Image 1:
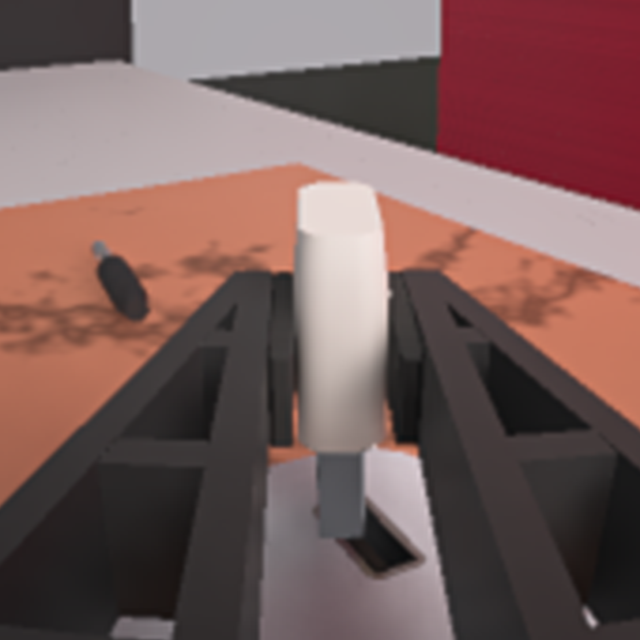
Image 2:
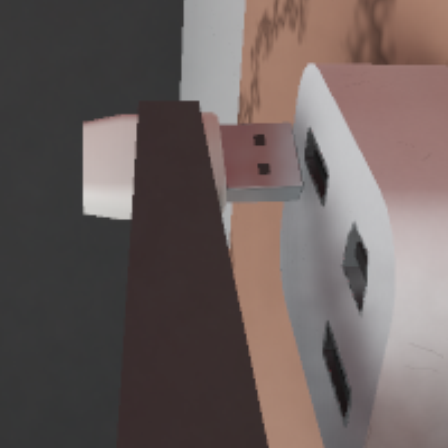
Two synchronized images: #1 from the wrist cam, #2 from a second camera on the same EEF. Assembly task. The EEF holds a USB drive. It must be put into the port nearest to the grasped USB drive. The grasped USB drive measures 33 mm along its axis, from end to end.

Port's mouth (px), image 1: [367, 534]
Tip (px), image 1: [339, 503]
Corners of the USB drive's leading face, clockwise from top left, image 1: [316, 471], [357, 469], [364, 538], [318, 540]
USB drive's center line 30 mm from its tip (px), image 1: [338, 240]
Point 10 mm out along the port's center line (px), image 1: [370, 456]
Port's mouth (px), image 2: [316, 165]
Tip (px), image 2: [295, 160]
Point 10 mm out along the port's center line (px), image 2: [251, 165]
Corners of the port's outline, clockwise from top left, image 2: [309, 131], [327, 174], [323, 202], [305, 157]
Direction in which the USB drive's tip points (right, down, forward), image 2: [1.00, -0.02, 0.07]
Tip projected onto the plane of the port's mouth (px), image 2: [310, 161]
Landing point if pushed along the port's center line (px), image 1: [338, 520]
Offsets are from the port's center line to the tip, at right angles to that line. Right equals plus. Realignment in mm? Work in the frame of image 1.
3.0 mm
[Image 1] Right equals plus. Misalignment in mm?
-3.0 mm
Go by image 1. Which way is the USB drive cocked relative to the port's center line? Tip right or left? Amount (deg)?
Right, 1 degree
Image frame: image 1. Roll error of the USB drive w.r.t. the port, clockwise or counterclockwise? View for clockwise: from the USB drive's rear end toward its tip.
Clockwise
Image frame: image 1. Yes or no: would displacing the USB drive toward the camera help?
Yes
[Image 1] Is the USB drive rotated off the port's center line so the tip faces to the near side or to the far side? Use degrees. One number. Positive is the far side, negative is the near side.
2
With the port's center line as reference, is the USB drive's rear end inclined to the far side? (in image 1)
No
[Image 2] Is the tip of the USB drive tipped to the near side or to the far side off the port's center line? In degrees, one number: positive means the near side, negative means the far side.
0
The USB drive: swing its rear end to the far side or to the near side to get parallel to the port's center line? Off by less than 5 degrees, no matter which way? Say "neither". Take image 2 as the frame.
neither
